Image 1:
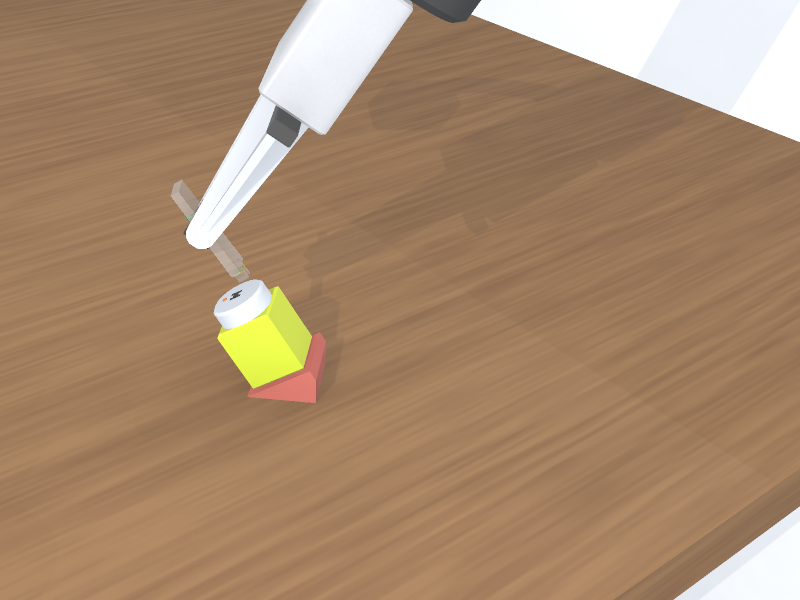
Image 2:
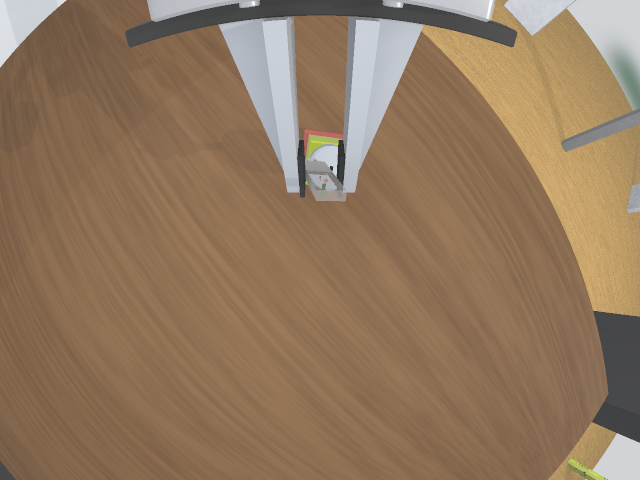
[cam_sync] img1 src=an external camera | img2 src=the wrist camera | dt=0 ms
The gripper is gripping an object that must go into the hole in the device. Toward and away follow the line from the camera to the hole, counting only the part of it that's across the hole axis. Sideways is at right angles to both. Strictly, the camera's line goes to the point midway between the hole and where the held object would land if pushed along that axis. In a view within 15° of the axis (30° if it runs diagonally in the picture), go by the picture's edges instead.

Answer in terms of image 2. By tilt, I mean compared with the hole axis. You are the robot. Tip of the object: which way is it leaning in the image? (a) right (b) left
b
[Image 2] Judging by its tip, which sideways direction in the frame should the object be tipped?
Right
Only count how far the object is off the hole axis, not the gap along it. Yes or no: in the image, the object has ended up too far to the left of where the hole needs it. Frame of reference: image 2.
Yes
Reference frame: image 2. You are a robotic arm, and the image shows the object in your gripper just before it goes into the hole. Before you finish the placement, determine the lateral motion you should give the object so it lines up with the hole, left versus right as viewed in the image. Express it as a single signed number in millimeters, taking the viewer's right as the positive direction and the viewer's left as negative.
+9 mm
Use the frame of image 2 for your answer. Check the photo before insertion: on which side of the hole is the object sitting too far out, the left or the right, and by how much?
The left, 9 mm
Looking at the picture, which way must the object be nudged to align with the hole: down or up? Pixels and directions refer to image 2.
Down
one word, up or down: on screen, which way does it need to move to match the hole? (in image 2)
down
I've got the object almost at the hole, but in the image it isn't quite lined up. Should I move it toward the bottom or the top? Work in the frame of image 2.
bottom
